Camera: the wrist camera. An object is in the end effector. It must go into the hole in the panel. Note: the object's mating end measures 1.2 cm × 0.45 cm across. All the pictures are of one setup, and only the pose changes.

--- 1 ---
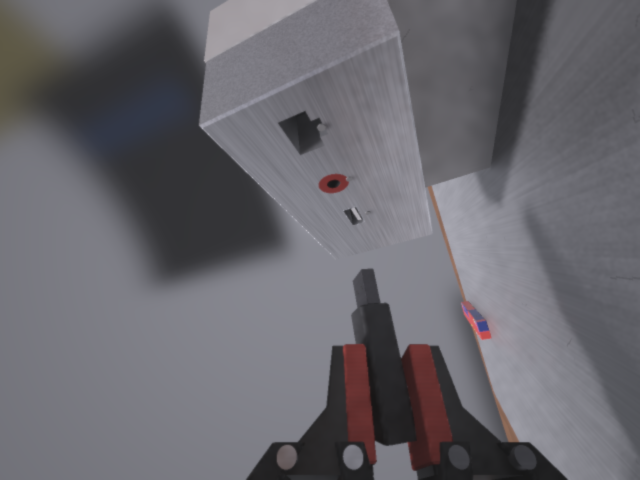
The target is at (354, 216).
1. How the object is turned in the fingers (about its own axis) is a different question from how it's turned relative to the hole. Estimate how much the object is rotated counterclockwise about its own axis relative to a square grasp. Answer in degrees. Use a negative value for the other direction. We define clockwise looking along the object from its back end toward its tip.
-8

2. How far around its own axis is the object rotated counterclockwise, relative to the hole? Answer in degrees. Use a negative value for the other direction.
-31

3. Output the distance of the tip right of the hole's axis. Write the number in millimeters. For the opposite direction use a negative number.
-0.9

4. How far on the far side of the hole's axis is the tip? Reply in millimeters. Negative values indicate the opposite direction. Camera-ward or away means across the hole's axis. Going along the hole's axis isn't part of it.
1.9

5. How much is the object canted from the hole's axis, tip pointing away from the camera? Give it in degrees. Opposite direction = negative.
-2

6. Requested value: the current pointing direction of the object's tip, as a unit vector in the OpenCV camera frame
[-0.12, -0.90, 0.43]

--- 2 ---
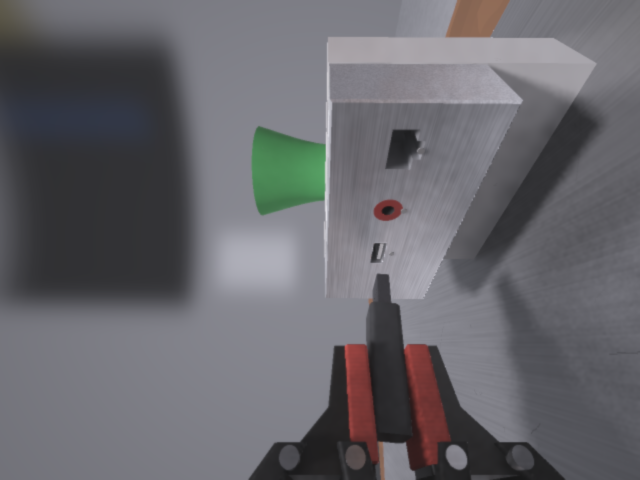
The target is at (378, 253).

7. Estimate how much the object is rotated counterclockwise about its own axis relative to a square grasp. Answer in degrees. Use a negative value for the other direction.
0

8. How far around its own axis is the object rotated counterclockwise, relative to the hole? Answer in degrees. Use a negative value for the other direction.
0

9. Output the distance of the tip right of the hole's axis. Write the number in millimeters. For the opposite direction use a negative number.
-0.7

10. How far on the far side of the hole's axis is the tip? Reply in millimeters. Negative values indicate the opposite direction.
2.8

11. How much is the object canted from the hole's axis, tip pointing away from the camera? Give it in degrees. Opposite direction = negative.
1

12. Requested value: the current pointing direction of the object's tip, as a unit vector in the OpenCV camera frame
[0.09, -0.74, 0.66]

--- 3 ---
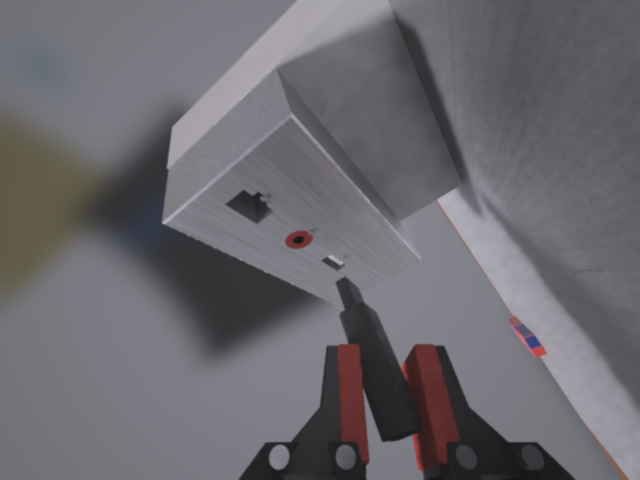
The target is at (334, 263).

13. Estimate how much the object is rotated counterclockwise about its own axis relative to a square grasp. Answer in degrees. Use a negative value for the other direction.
31

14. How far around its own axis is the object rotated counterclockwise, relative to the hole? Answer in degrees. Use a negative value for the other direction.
-5

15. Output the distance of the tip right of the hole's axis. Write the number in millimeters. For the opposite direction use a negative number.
2.2

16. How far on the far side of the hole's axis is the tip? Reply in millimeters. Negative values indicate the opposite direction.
-0.8

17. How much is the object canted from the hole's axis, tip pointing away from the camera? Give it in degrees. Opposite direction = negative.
3

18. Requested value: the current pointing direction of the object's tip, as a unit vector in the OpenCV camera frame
[-0.26, -0.72, 0.65]

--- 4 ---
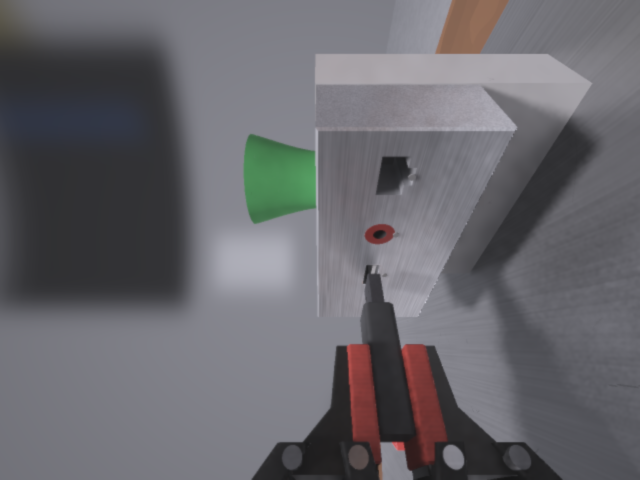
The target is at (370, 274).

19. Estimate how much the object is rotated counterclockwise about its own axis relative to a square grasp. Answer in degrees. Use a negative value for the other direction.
0

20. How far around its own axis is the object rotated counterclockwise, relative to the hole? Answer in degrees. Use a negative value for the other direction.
0

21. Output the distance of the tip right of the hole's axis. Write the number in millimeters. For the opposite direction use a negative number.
0.0

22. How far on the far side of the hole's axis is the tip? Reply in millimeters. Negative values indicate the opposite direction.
0.0

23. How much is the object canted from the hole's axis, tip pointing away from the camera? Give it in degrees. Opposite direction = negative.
0

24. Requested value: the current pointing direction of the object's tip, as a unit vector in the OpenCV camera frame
[0.00, -0.75, 0.66]

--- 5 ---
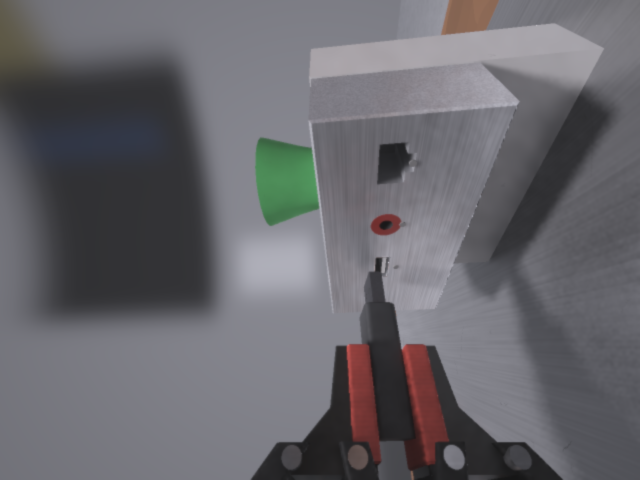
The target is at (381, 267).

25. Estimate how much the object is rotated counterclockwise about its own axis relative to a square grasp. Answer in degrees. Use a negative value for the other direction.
-2

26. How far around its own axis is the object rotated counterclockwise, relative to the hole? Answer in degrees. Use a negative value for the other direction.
-7

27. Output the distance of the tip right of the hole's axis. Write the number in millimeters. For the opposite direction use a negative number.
-4.1

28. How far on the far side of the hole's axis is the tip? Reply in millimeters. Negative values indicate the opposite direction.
0.0

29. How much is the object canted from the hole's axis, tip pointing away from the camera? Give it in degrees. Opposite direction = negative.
-5

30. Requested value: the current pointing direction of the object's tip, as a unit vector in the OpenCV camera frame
[-0.01, -0.80, 0.60]

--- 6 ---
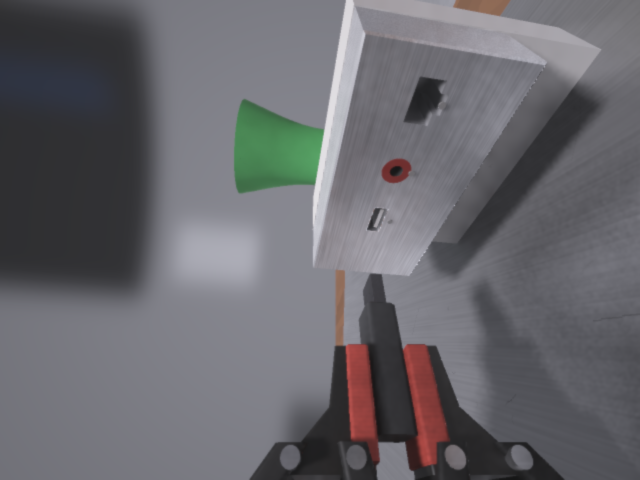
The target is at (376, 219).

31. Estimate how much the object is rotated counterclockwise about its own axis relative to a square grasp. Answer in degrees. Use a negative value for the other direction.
-6

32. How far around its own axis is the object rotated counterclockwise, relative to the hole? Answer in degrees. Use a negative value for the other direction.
2

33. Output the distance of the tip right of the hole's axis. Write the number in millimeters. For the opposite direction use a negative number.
-5.5

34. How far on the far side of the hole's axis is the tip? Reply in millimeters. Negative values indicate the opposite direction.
12.0

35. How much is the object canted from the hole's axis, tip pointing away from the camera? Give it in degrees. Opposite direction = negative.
0

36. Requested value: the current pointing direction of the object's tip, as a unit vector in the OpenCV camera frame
[0.00, -0.75, 0.66]

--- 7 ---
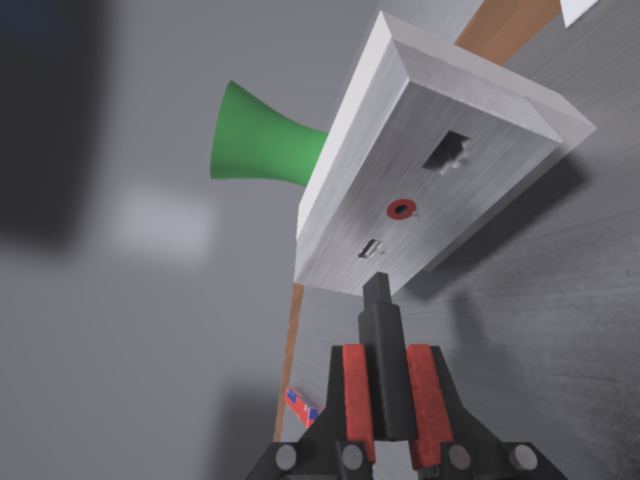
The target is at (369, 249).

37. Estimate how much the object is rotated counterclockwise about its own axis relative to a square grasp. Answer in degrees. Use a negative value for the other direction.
-19

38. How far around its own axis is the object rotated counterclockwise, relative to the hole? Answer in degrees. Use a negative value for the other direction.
0

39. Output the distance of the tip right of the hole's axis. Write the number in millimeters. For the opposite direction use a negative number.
0.5

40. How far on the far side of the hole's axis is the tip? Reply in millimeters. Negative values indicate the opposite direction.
3.5

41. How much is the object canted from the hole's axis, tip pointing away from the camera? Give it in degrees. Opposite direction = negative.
-2

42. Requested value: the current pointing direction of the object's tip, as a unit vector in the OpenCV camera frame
[0.02, -0.79, 0.61]

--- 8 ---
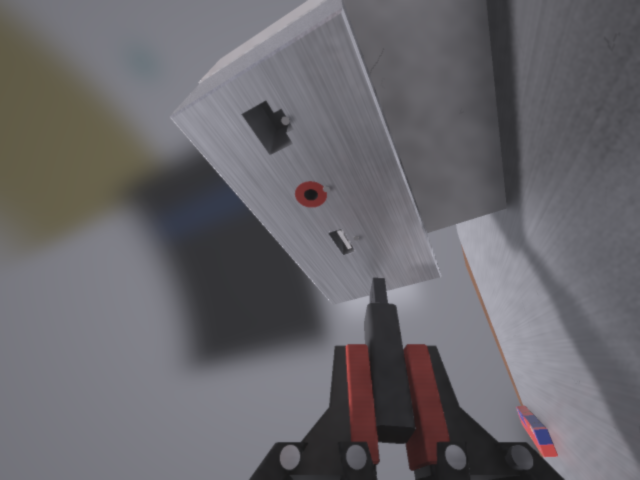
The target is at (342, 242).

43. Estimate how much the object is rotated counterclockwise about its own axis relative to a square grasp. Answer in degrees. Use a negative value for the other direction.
0

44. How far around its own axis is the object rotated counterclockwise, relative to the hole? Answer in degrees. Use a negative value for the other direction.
-27

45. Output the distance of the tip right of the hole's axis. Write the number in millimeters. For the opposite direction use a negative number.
11.0

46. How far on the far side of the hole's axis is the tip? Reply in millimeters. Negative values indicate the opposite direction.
21.5

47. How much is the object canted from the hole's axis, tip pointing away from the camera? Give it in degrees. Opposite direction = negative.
4

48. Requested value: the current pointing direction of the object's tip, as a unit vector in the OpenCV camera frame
[0.06, -0.66, 0.75]
